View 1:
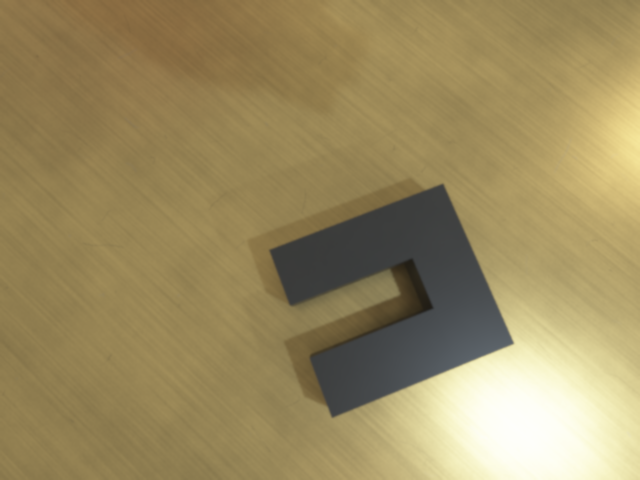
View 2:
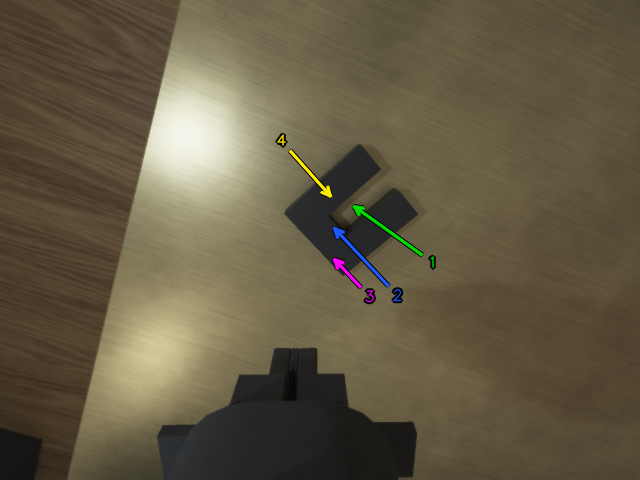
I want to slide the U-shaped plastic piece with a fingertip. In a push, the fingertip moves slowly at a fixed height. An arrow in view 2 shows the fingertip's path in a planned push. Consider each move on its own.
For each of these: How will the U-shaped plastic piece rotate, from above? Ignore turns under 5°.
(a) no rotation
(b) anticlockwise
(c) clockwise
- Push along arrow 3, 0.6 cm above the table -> c
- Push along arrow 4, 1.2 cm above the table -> a
